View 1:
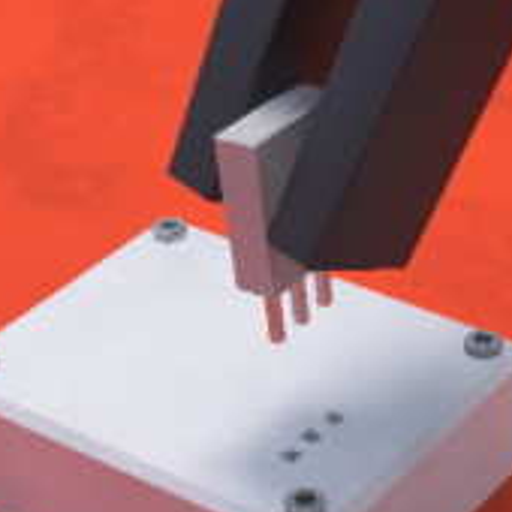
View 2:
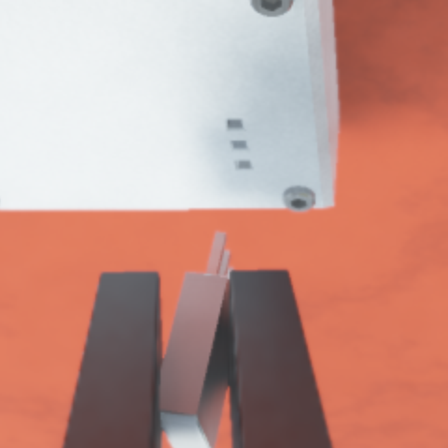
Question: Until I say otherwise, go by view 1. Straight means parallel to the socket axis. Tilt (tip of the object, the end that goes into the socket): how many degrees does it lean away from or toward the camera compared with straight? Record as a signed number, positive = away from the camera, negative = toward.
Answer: -3°

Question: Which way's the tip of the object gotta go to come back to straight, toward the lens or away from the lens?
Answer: Away

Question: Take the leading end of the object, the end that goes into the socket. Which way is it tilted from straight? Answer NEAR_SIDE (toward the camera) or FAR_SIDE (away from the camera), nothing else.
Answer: NEAR_SIDE

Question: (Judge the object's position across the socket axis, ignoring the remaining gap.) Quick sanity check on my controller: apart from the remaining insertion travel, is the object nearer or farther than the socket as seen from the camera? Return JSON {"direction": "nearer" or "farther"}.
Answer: {"direction": "nearer"}

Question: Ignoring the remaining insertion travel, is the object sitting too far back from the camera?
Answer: No.

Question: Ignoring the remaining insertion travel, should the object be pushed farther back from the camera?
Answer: Yes.

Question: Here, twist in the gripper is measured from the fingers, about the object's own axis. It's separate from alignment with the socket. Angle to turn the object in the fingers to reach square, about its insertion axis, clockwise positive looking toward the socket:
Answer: +9°

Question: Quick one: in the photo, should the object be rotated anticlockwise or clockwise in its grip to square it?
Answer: It should be rotated clockwise in its grip.

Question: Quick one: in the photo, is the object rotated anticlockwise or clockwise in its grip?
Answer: It's rotated anticlockwise in its grip.

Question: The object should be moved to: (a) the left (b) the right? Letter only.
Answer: b

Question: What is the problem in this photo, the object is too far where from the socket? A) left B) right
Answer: A

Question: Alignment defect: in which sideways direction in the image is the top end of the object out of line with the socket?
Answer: Left

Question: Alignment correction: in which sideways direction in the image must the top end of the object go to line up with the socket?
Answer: Right
